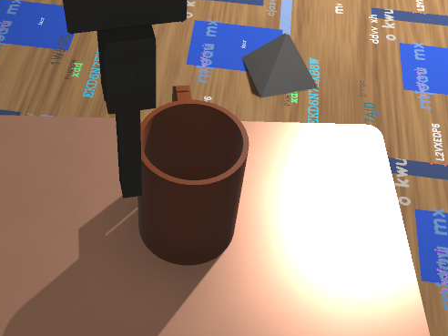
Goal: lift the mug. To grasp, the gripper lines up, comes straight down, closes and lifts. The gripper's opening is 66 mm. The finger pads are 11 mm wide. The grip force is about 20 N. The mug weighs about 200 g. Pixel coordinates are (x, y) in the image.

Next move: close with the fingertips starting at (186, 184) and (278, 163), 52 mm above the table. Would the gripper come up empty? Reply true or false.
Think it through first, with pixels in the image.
Way in: clear.
The fingers overlap it by 41 mm from their tips.
Width at the pads: 4 mm
Once gripped, the pads press on it head-on.
Weight: about 200 g
Center of mass: (187, 183), 33 mm horizontally from the middle of where it's gripped
The pads can hold that.
Answer: false
